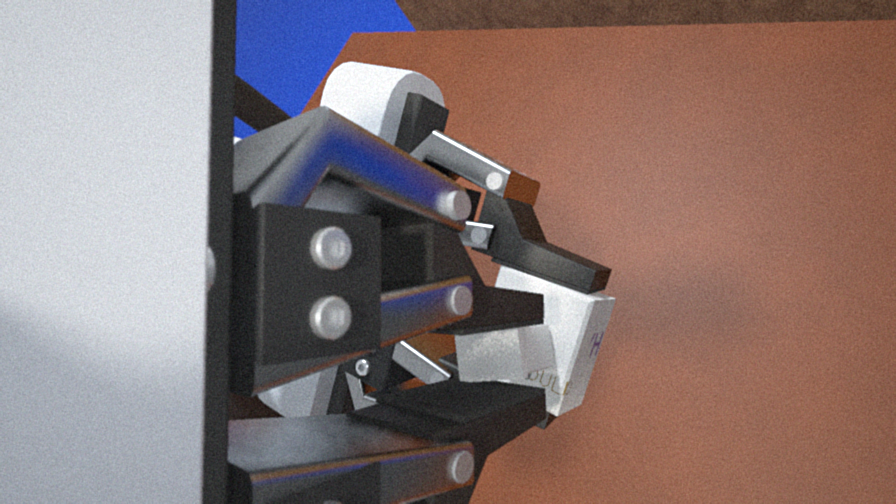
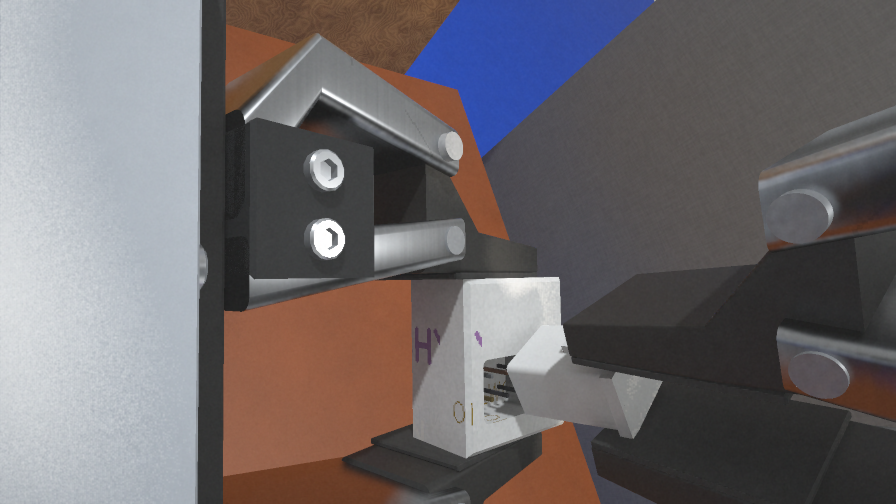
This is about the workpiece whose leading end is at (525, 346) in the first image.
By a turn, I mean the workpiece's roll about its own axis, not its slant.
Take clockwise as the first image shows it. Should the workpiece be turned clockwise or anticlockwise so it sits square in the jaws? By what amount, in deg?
Clockwise, 9 degrees

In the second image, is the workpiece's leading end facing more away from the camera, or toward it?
Away
